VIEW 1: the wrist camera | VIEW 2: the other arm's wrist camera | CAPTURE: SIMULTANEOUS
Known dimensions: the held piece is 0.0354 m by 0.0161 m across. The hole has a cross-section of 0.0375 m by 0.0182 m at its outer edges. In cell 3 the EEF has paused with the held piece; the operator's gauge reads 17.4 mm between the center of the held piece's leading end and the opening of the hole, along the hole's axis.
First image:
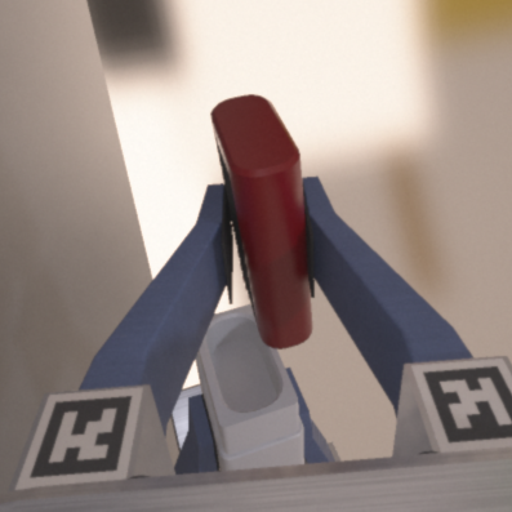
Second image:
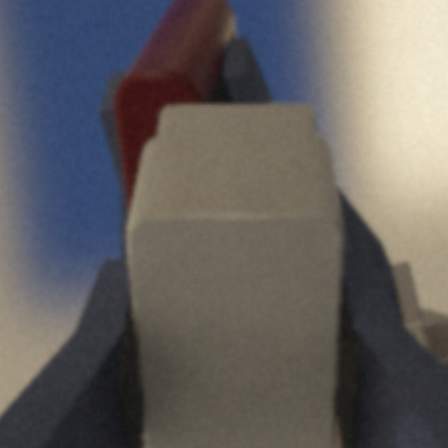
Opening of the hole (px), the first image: [240, 357]
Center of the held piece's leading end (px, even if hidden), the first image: [276, 303]
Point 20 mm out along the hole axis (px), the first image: [235, 315]
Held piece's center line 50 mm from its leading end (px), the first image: [258, 178]
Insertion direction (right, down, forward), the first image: [0.04, 0.82, 0.57]
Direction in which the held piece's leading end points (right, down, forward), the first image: [0.09, 0.76, 0.64]
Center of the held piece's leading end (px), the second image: [164, 167]
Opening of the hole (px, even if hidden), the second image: [240, 226]
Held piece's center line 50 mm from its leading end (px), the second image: [197, 85]
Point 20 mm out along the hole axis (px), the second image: [240, 174]
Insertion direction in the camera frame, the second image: [0.00, 0.54, -0.84]
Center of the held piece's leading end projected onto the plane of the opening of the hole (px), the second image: [157, 213]
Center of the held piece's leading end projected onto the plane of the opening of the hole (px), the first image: [278, 339]
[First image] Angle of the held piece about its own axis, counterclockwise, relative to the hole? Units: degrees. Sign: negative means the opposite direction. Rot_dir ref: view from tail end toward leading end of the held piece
-3.5
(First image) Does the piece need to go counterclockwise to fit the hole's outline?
Yes
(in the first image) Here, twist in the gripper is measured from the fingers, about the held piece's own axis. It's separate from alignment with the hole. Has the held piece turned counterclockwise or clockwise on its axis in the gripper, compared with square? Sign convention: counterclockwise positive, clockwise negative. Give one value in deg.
12.0
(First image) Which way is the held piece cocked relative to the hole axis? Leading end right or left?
Right
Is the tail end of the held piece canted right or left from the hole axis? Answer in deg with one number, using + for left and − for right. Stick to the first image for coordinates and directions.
3.4
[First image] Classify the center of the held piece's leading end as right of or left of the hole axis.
Right
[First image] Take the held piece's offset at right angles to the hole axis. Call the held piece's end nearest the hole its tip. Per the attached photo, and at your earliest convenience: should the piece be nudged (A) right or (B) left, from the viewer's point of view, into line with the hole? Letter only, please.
B
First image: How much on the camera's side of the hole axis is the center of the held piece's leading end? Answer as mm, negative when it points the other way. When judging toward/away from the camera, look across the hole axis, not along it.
-5.9
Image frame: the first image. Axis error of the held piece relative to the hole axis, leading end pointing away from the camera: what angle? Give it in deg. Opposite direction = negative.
4.8
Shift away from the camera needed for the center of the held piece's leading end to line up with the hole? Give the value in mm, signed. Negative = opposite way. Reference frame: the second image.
1.1
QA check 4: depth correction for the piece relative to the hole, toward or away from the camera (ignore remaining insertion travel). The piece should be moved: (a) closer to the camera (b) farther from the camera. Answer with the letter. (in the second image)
b
